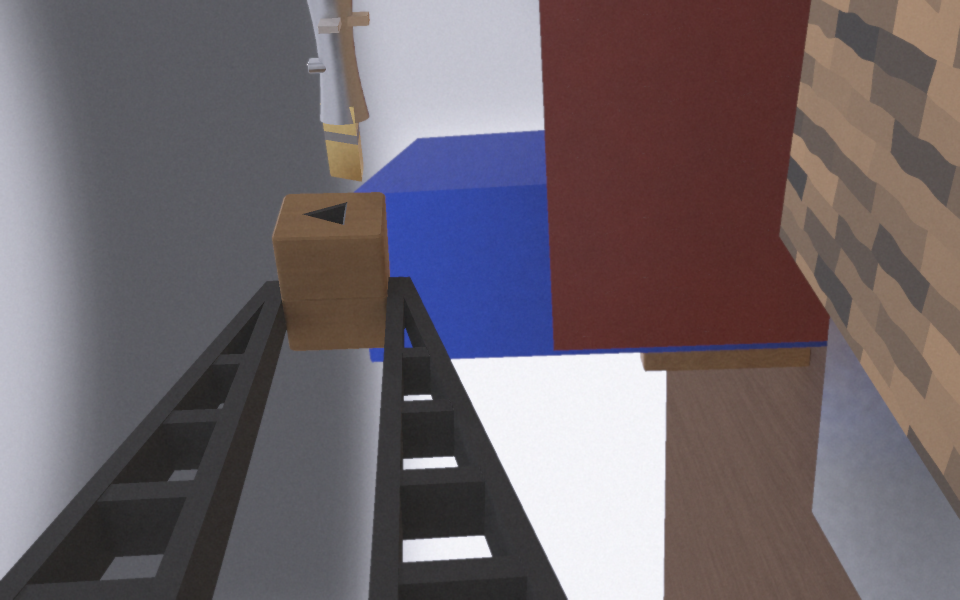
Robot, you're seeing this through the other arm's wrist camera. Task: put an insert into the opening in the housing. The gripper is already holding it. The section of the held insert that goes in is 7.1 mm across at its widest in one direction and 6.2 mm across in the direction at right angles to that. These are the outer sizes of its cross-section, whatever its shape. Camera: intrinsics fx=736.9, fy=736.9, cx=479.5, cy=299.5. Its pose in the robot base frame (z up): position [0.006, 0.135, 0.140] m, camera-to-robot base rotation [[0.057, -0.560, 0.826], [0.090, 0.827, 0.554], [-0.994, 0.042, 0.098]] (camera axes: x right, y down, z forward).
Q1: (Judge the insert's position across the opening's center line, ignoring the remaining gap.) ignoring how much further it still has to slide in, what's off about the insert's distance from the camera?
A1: it's too far
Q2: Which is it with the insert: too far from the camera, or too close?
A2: Too far from the camera, 12.8 mm.
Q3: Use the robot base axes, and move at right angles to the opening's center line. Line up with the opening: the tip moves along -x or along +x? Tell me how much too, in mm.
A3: -x, 13.5 mm
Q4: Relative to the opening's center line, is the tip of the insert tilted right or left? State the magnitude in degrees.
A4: Right, 2 deg
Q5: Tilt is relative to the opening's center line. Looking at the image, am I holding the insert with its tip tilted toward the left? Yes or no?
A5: No
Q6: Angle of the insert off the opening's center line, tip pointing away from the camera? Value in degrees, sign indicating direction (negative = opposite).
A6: -1
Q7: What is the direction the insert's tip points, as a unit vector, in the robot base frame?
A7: [-0.01, 1.00, 0.07]
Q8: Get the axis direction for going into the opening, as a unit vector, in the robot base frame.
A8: [0.00, 0.99, 0.11]
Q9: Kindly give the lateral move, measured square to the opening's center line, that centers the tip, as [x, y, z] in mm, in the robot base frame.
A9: [-13.5, -0.1, 1.1]
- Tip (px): [352, 175]
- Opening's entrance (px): [331, 213]
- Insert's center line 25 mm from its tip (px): [335, 40]
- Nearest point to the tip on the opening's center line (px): [330, 207]
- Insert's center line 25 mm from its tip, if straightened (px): [340, 40]
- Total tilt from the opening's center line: 3 deg
